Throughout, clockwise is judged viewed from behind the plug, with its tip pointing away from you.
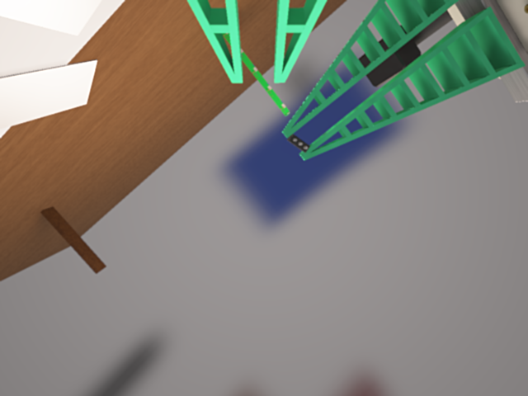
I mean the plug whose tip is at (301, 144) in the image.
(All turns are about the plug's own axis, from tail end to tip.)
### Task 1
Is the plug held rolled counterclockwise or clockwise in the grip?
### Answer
Clockwise
